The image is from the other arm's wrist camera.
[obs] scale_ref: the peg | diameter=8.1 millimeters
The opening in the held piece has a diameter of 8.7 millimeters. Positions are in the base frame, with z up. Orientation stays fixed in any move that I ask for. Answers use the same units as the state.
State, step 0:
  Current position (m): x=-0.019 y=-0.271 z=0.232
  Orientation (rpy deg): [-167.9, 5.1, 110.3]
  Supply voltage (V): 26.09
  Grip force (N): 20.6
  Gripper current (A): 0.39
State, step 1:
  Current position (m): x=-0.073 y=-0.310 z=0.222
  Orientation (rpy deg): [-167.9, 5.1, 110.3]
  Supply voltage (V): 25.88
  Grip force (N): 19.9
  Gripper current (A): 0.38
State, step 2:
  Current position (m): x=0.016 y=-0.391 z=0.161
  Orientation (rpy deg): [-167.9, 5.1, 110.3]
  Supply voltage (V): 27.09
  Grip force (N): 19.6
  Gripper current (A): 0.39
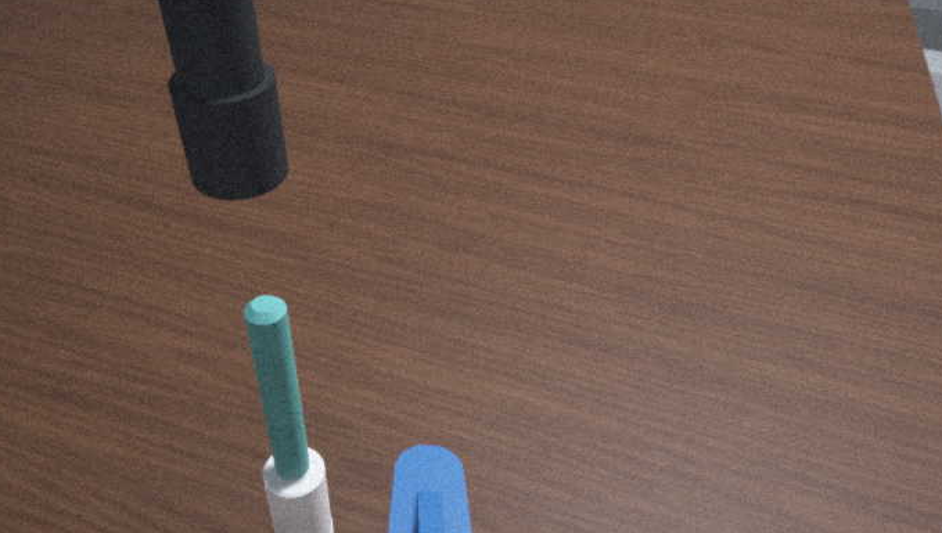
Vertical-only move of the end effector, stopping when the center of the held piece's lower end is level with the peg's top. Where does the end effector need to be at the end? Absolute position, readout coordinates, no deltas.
x=0.016 y=-0.391 z=0.133
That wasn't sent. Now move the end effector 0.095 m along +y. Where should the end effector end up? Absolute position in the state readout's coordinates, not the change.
x=0.016 y=-0.296 z=0.161
